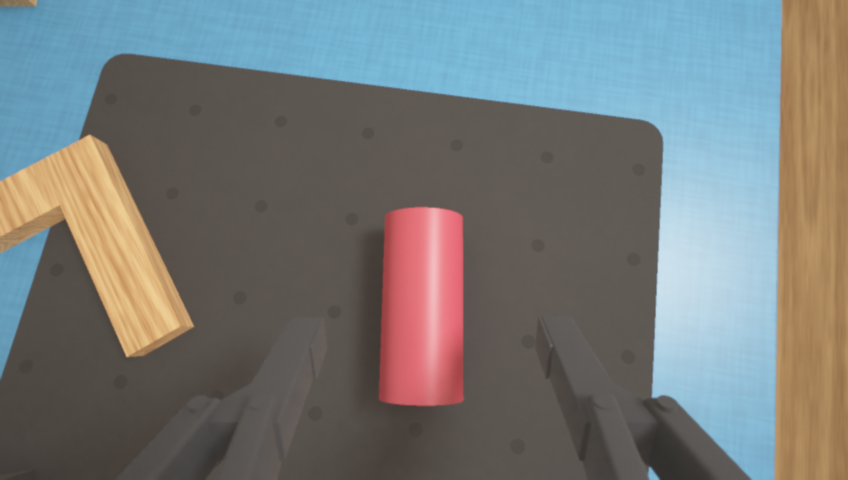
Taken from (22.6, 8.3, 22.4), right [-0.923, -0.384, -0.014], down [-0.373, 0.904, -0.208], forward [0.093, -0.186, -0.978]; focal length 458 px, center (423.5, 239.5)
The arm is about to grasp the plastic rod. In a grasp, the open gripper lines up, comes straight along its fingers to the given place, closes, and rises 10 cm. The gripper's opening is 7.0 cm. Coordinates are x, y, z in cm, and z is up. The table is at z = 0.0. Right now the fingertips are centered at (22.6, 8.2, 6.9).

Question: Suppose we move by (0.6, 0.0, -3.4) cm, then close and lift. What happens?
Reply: It slips out of the fingers as they lift.
